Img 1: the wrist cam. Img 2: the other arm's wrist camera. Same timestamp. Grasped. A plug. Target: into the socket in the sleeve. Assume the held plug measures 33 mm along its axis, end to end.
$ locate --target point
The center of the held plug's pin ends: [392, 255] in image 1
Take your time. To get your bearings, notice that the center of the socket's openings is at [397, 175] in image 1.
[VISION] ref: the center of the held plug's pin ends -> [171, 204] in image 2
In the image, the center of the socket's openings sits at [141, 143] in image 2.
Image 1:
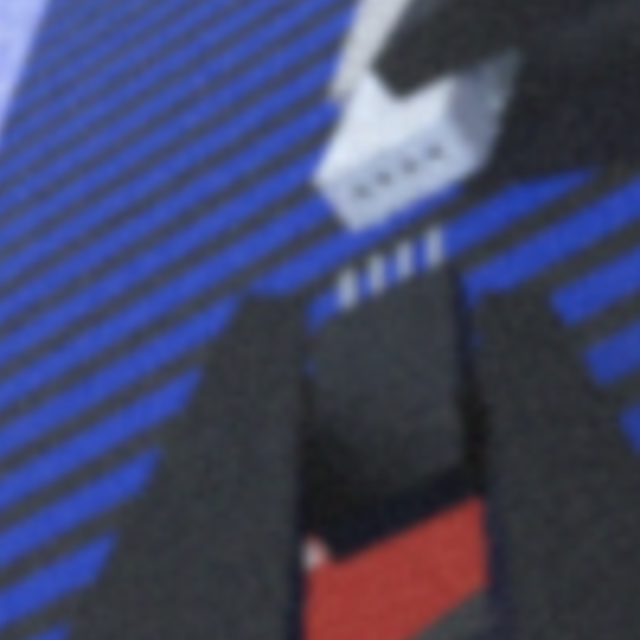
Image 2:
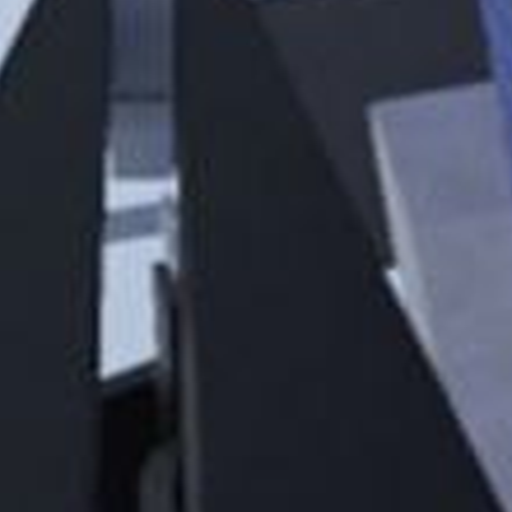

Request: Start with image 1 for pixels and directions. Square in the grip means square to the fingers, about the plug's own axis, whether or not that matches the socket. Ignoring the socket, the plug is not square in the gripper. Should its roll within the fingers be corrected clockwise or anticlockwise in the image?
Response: Clockwise
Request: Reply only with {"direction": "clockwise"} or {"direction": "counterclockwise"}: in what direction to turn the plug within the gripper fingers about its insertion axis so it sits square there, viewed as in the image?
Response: {"direction": "clockwise"}
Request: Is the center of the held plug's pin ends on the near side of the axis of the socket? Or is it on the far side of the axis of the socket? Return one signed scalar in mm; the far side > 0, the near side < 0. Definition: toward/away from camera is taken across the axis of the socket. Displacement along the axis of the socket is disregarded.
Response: +2.3
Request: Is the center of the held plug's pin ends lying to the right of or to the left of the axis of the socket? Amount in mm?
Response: right, 2.0 mm
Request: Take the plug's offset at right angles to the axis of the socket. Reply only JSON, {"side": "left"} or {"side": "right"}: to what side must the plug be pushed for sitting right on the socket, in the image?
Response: {"side": "left"}
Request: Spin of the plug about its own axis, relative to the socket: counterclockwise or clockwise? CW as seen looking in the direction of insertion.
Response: clockwise
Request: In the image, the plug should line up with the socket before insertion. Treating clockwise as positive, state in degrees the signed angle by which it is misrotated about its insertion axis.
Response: +8°
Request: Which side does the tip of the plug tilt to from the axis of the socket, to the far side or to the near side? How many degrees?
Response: far side, 9 degrees
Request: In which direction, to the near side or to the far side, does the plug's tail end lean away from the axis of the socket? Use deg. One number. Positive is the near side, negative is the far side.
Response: +9
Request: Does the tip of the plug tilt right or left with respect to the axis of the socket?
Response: left
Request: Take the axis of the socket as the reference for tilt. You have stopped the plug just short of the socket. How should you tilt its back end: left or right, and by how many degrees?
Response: Left, 11°
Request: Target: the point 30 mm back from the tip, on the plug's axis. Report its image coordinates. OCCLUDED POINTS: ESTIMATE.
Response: [396, 488]
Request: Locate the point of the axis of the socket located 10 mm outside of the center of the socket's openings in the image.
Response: [369, 243]
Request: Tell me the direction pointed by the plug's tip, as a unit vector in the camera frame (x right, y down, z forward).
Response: [-0.02, -0.33, 0.94]
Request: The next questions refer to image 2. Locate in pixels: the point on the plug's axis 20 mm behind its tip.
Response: [182, 409]
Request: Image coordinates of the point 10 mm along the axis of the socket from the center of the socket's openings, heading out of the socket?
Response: [141, 235]
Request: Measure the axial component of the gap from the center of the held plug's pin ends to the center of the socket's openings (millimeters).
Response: 7.1 mm
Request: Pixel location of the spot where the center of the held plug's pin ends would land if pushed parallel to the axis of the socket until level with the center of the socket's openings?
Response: [171, 139]
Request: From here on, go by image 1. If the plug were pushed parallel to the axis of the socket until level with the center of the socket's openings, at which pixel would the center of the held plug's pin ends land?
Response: [411, 206]
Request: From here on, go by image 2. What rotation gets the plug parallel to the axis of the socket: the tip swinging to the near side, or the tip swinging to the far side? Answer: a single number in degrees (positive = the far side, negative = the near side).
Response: -14
